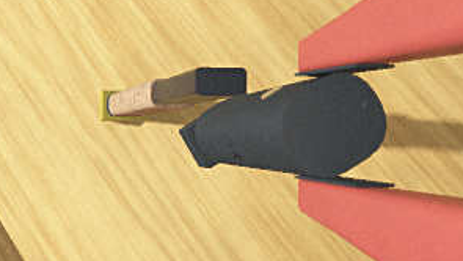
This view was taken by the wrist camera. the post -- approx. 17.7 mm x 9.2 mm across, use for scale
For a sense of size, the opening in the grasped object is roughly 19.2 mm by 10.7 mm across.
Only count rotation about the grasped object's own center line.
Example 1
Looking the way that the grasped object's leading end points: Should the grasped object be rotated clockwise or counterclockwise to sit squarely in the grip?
clockwise

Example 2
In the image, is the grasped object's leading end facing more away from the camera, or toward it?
away
